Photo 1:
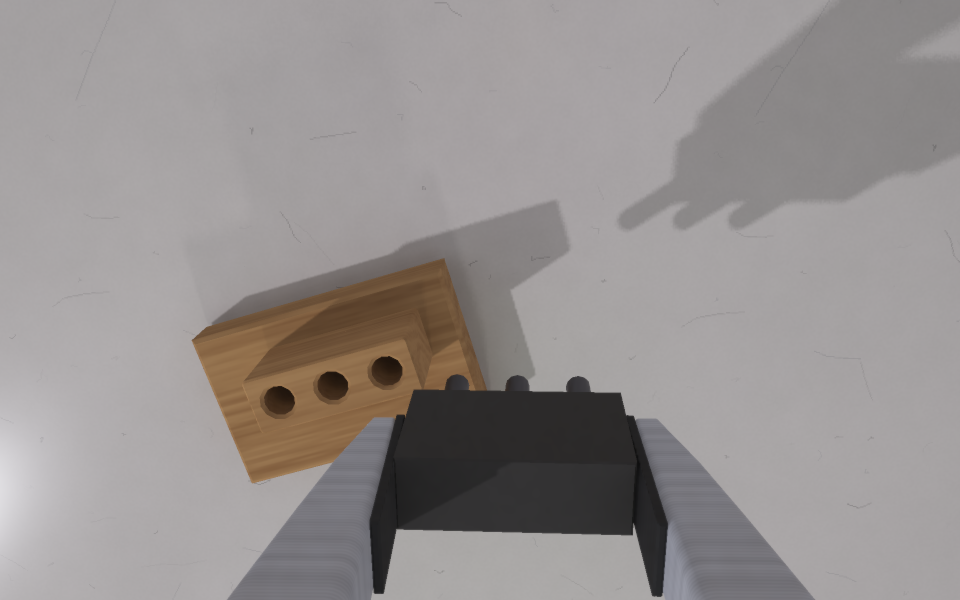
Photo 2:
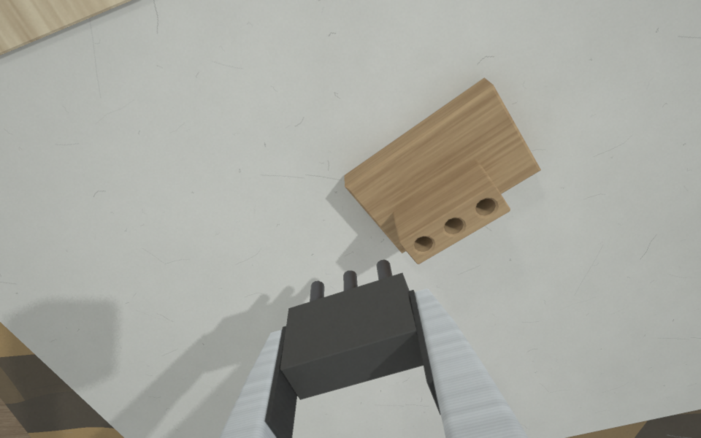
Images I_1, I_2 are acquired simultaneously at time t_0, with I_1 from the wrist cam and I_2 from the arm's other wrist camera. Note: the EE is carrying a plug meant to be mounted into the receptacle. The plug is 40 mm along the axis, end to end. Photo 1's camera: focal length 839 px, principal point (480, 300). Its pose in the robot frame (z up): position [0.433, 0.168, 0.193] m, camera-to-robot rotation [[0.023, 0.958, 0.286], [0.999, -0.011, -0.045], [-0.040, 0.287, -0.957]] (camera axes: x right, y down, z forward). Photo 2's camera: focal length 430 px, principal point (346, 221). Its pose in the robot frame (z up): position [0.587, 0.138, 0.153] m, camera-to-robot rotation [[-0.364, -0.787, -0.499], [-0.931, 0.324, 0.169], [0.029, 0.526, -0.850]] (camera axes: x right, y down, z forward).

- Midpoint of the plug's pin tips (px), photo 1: (517, 386)
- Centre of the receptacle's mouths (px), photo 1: (332, 387)
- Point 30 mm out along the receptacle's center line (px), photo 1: (295, 453)
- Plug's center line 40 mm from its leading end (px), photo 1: (514, 497)
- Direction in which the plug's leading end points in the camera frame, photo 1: [0.06, -0.33, 0.94]
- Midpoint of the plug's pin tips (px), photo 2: (350, 275)
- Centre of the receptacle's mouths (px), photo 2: (454, 227)
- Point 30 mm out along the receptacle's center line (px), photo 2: (480, 285)
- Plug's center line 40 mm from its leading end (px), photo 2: (355, 366)
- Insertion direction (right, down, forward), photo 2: [-0.03, -0.53, 0.85]
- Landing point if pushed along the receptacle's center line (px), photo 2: (349, 266)
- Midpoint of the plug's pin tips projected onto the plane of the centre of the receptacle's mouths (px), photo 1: (517, 376)
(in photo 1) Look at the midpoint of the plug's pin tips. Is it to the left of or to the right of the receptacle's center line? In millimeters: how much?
Right, 36 mm
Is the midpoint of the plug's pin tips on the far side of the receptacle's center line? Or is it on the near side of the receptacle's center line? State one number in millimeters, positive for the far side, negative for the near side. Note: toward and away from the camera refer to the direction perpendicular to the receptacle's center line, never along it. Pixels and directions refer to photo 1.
-13
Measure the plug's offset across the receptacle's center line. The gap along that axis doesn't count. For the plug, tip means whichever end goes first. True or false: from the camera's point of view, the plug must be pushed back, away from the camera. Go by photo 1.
True
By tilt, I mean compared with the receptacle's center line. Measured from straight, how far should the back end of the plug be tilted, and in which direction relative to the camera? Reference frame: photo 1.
2.9°, toward the camera
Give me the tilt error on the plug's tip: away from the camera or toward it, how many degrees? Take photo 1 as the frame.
Toward the camera, 2.9°
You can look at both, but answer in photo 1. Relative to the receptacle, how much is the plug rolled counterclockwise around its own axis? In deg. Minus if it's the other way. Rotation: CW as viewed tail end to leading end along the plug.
-16.6
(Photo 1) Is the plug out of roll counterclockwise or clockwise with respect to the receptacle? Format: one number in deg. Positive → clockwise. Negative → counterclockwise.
16.6
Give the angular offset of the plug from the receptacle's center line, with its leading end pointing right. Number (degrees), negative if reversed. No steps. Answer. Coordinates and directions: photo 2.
-0.6
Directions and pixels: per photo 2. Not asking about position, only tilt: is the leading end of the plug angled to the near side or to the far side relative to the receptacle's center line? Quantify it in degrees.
Far side, 2.8°
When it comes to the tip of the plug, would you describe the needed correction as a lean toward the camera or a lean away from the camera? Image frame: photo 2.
Toward
